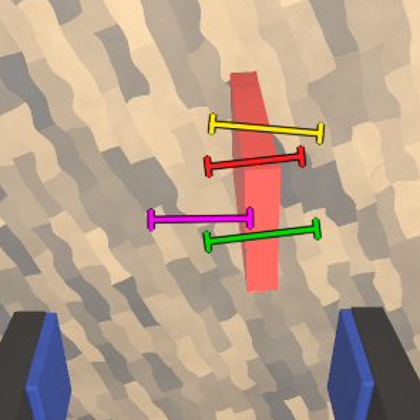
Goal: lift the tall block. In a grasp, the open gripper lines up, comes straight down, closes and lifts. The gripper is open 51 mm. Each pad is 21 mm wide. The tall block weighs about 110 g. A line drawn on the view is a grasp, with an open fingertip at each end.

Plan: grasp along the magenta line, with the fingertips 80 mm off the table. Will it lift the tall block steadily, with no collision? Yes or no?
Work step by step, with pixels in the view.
Open fingertips: (151, 219) and (250, 218)
Way in: a finger hits the tall block at (257, 240).
Answer: No
